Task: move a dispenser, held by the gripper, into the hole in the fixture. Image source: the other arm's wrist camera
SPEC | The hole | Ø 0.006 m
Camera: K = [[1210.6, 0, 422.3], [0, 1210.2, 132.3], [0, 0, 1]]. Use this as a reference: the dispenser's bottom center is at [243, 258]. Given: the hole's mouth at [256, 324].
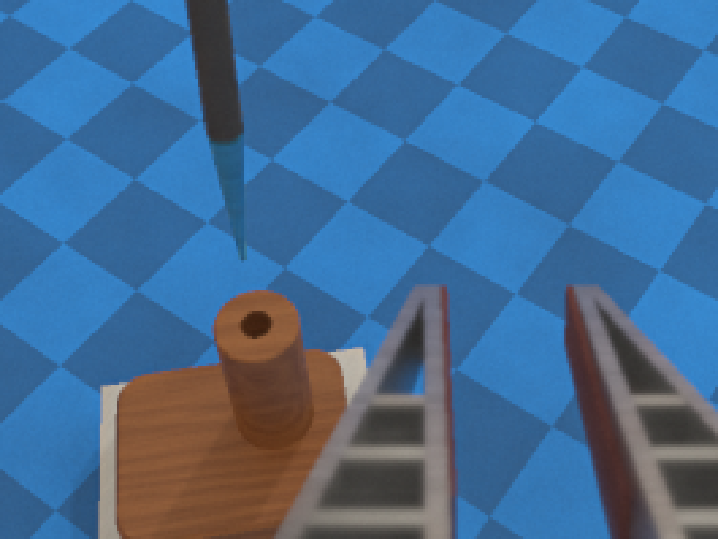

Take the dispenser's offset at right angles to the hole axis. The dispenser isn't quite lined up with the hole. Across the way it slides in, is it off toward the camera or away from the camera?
toward

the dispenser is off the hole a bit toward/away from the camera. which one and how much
toward, 1.8 mm

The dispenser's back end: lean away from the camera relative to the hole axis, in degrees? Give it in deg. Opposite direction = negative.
2

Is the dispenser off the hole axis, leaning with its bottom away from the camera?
No
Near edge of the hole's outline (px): [258, 337]
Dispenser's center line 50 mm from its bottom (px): [211, 36]
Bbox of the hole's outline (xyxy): [240, 311, 272, 338]
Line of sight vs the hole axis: 34°
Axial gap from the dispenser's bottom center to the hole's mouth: 23.0 mm
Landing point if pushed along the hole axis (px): [258, 331]
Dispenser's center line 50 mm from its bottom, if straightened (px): [198, 48]
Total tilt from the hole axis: 3°
